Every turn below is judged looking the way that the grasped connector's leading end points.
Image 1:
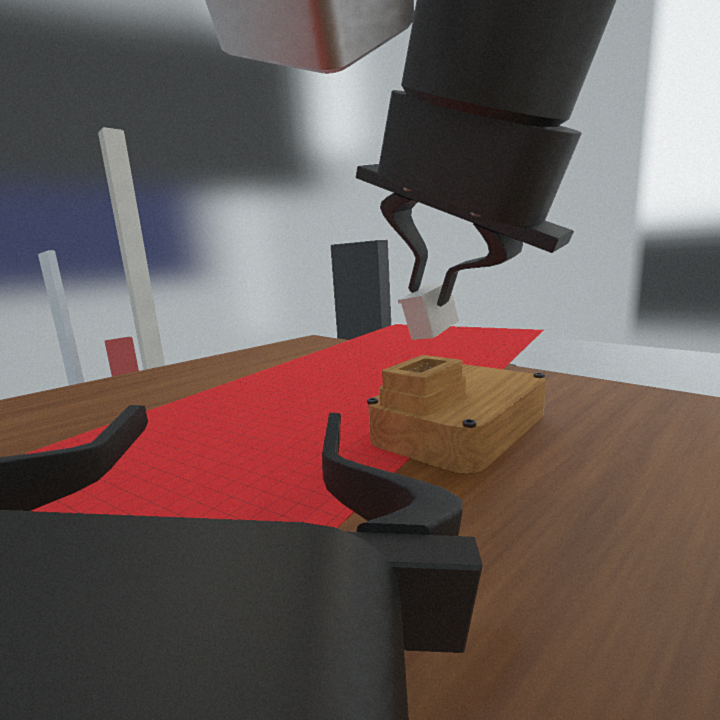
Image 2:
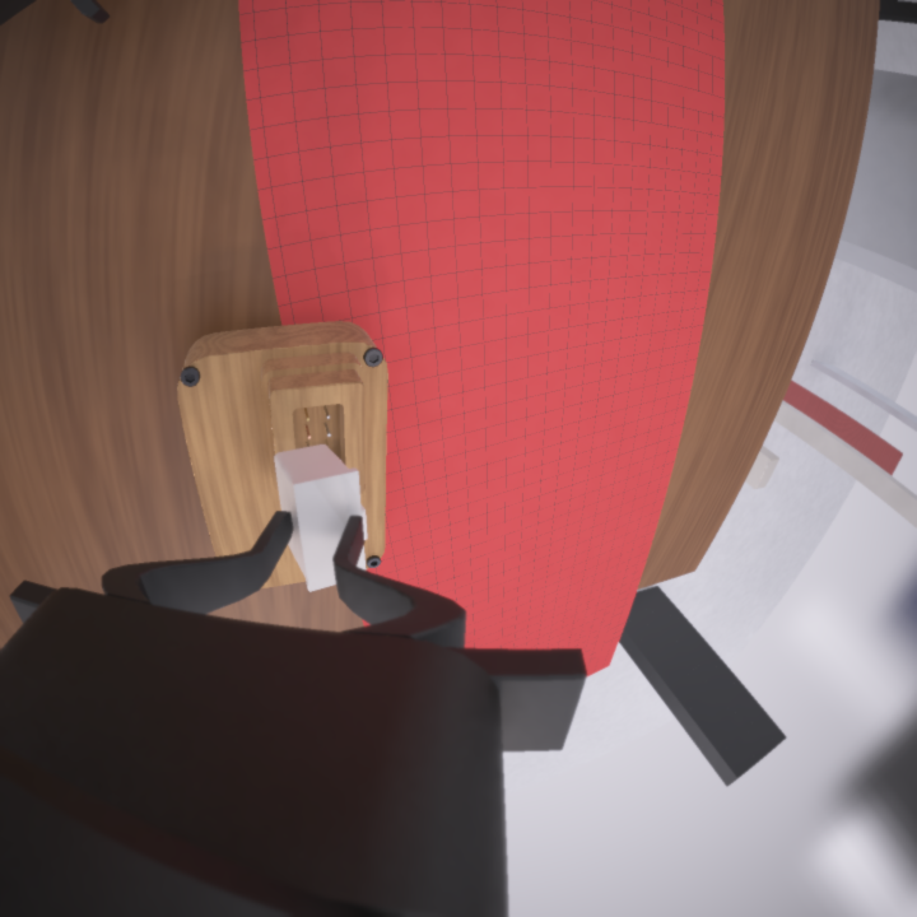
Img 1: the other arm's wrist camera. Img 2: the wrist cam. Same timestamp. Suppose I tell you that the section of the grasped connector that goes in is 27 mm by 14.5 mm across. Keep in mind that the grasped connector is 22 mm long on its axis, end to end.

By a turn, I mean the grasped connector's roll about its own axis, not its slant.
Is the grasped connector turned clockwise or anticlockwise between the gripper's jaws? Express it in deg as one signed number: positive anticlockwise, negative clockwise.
0
